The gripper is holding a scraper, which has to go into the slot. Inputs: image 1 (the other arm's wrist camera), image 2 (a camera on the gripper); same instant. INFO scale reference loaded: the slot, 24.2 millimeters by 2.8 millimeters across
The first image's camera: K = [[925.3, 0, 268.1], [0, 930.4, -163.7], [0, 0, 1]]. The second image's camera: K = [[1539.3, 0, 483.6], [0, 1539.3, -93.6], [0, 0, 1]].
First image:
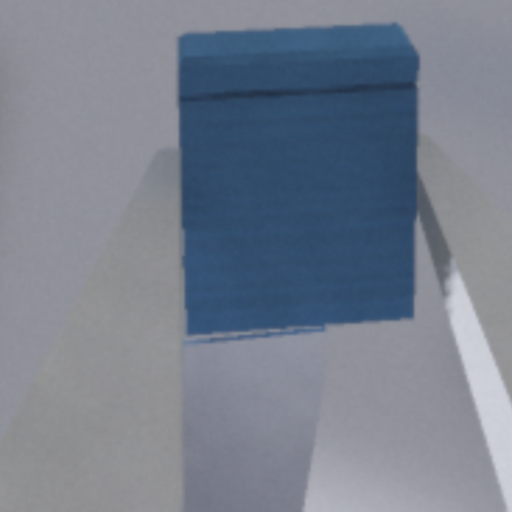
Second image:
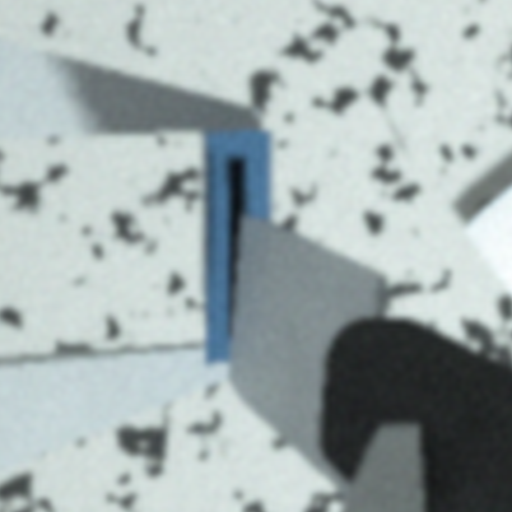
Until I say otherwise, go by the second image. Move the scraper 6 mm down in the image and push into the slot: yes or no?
No. That move goes the wrong way. Swing the scraper's rear end 13.8° left and 4.0° up in the image, pivoting on its tip. Roll it 5.5° counterclockwise, as seen from its rear end. Shift the scraper 6 mm up in the image. Then push it straight in.
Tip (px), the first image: (252, 336)
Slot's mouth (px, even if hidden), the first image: (297, 303)
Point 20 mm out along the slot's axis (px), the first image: (298, 427)
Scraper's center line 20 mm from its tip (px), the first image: (241, 430)
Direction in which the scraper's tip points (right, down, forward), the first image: [0.09, -0.91, -0.41]
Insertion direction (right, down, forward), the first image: [-0.01, -0.98, -0.19]
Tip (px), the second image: (237, 297)
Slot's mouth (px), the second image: (238, 245)
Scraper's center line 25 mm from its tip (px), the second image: (291, 335)
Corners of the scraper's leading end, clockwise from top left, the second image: (242, 218), (247, 218), (233, 378), (228, 378)
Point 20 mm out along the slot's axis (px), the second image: (240, 258)
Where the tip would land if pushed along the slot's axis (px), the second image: (237, 294)
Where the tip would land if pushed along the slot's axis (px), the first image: (251, 307)
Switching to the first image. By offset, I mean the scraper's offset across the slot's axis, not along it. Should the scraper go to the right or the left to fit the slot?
It should go to the right.
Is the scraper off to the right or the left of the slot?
It's off to the left.
